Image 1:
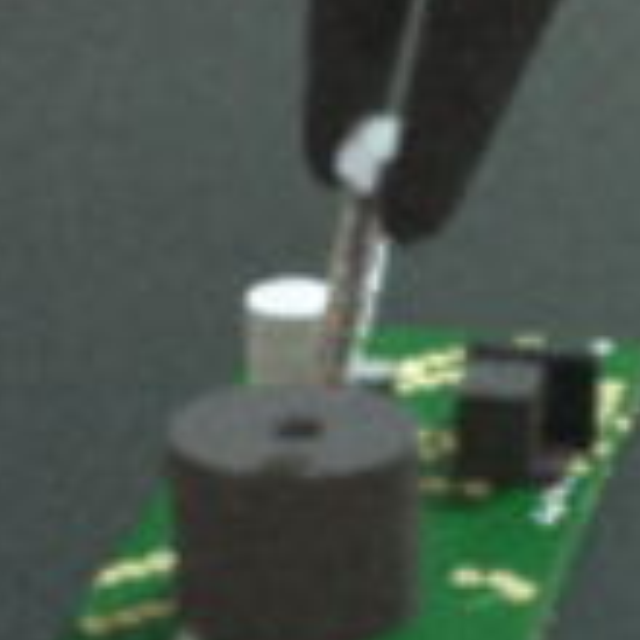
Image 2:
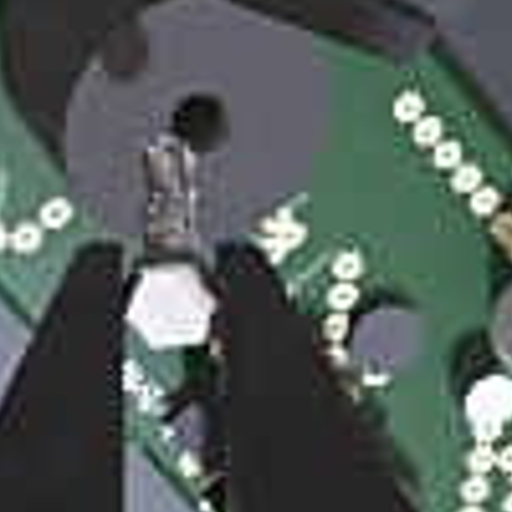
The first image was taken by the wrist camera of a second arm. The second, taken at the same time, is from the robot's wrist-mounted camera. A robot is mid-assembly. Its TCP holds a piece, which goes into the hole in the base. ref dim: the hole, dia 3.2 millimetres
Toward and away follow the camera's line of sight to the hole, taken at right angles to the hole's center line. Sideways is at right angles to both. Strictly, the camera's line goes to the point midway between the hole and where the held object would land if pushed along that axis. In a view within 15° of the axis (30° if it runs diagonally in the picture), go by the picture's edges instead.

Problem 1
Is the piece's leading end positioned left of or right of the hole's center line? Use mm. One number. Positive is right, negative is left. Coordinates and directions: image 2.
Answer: -2.9
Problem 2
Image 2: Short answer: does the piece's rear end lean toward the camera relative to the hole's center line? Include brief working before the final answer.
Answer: Tip at (165, 158)
10 mm back along its center line: (168, 236)
If it were straight, that would be at (229, 236)
The difference has a component of 33.3 px toward the camera
At about 15.52 px/mm, that's 33.3 / 15.52 = 2.1 mm
Its rear end leans asin(2.1 / 10) = 12° that way, so its tip points away from the camera
Answer: Yes
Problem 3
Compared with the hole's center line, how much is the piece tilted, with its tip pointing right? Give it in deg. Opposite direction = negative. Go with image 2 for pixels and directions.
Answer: 14
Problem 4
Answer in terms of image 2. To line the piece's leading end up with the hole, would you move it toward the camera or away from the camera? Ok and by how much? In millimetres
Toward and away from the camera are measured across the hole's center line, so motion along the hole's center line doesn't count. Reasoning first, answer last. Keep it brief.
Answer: Image 2: tip at (165, 158), hole at (200, 121)
Image 1: tip at (329, 380), hole at (295, 427)
Let g be the gap along the axis, d the offset away from image 2's camera, and s the offset to the right in image 2
s ≈ -2.9 mm
In image 2 it looks 0.3 mm out along the axis: 0.54 g + 0.84 d + 0.01 s = 0.3
In image 1 it looks 3.0 mm out along the axis: 0.93 g + 0.36 d + 0.09 s = 3.0
Solving: g = 4.5 mm, d = -2.5 mm
Answer: Away, 2.5 mm
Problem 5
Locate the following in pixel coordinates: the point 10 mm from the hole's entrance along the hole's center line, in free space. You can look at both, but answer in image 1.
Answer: (292, 281)
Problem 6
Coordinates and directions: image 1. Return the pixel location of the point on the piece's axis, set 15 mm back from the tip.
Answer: (374, 187)
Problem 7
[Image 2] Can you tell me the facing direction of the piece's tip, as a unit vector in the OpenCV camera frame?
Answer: [0.01, -0.29, 0.96]
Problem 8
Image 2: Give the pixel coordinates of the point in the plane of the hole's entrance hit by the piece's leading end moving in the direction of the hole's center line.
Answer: (139, 127)
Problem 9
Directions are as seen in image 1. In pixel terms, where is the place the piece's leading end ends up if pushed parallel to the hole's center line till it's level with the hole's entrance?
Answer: (329, 444)
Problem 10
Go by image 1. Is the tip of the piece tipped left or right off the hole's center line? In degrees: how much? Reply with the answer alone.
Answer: Left, 11 deg
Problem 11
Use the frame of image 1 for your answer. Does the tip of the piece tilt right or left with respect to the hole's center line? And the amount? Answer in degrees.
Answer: Left, 11 deg
